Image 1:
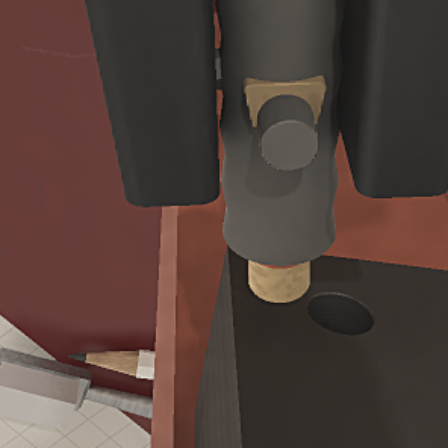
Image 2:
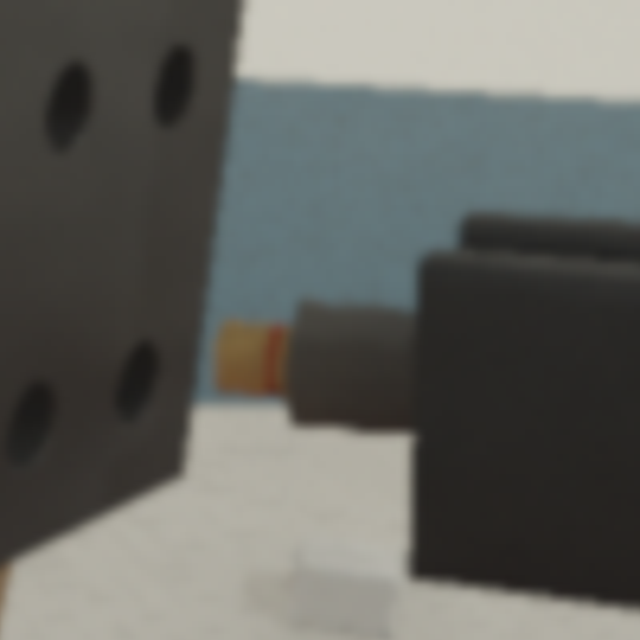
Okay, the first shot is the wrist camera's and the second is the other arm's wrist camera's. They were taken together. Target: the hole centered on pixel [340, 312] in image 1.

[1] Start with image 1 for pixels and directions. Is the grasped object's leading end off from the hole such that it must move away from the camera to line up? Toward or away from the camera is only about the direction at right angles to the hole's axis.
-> Yes
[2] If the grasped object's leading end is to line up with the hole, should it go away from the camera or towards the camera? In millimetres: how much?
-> Away, 2.9 mm
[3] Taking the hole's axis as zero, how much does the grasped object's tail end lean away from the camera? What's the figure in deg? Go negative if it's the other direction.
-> -9
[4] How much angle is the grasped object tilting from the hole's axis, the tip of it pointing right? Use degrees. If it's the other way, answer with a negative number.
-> 9
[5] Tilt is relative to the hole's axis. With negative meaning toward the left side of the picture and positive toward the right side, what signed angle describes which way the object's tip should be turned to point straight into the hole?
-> -9°
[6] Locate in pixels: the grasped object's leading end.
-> (279, 282)
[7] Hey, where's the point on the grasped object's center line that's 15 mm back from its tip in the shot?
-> (279, 127)
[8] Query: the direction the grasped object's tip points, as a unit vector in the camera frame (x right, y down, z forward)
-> [0.03, 0.87, 0.49]
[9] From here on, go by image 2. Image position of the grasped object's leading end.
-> (222, 356)
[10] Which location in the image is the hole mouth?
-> (137, 382)
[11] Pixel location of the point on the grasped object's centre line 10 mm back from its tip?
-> (364, 368)
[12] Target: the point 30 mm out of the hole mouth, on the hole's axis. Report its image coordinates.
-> (558, 496)
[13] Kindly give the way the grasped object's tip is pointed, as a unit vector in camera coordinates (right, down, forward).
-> [-0.96, -0.04, 0.28]
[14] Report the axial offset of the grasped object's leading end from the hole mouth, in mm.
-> 3.2 mm
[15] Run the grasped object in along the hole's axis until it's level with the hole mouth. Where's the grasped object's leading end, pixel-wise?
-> (181, 345)
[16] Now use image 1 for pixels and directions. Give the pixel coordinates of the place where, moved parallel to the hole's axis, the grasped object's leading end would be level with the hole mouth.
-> (271, 314)
